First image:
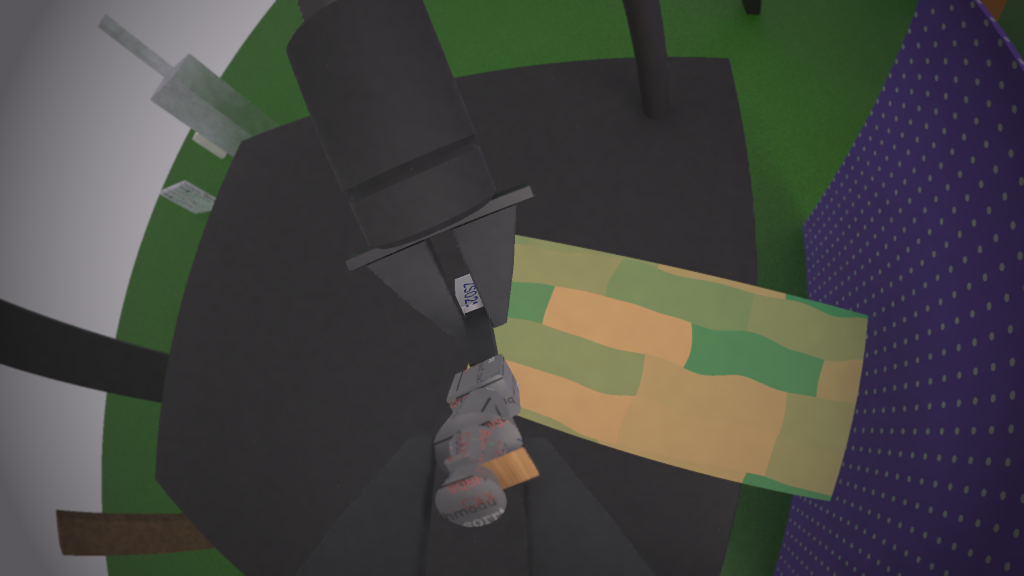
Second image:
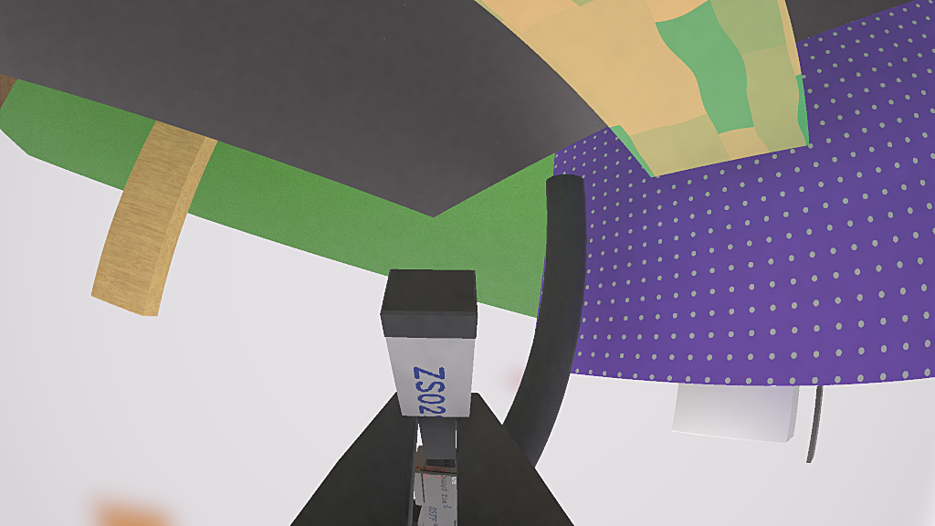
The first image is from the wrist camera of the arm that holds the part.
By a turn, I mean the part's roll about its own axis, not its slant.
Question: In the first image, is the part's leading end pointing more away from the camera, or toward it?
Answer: away

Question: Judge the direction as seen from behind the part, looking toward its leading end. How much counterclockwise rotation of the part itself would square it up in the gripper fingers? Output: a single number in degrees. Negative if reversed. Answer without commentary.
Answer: -27

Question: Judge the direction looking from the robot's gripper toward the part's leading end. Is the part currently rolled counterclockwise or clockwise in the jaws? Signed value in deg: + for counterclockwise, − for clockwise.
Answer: 27
